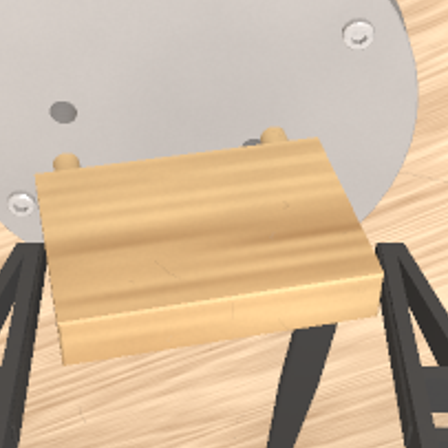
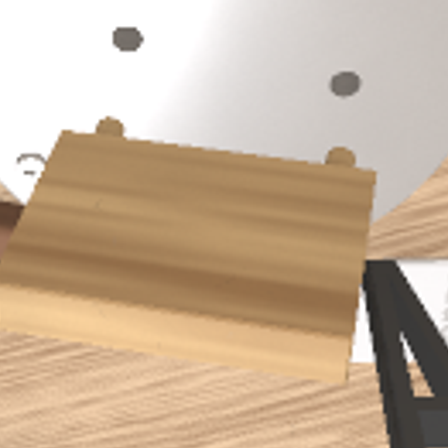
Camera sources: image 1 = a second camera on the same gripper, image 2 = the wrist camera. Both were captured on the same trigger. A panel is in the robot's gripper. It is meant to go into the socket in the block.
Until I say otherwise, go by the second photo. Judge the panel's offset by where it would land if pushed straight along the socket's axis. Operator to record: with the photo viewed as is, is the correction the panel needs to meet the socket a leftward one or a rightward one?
Rightward

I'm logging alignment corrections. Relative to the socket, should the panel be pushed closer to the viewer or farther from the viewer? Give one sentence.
It should be pushed closer to the viewer.

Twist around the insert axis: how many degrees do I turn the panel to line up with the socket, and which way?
14°, clockwise

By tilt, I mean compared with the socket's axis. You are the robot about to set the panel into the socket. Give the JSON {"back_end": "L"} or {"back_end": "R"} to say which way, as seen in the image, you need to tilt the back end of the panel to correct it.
{"back_end": "R"}

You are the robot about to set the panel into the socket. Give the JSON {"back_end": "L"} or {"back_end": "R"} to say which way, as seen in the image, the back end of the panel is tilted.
{"back_end": "L"}
